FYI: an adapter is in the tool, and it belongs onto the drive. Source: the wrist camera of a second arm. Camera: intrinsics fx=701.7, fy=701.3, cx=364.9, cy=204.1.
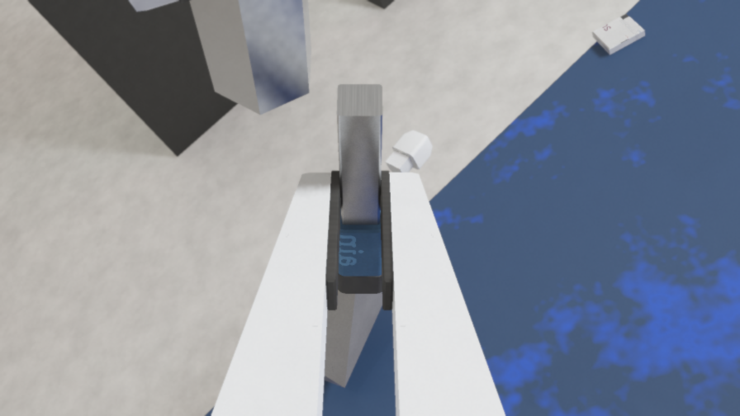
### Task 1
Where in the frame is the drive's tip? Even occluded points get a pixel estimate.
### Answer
(359, 99)
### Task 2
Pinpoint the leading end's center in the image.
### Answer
(264, 71)
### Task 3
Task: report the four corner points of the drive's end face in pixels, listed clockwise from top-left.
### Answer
(337, 84), (382, 84), (382, 115), (336, 115)
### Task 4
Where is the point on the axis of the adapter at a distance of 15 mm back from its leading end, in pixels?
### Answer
(255, 21)
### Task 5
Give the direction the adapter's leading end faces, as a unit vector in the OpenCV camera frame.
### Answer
[-0.03, 0.45, 0.90]
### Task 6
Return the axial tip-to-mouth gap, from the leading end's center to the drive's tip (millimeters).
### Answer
6 mm
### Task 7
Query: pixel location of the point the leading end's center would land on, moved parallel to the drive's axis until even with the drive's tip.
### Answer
(267, 93)
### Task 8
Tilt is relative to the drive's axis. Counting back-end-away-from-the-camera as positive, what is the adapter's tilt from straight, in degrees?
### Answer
-12 degrees
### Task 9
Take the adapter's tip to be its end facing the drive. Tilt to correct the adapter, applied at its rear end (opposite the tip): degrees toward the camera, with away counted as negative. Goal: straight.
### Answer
-12°
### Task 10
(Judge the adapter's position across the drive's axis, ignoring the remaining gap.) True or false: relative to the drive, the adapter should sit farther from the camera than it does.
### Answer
False
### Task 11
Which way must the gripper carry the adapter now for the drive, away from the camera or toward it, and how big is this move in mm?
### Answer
Toward the camera, 4 mm.
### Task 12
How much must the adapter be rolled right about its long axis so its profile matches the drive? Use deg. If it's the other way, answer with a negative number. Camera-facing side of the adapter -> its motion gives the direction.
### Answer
0
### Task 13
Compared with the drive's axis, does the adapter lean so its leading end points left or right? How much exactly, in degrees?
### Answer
0°
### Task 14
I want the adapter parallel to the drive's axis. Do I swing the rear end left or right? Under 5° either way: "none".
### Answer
none
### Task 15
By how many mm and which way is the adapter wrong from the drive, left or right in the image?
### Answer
19 mm left
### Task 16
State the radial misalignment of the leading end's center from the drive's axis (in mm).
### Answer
20 mm
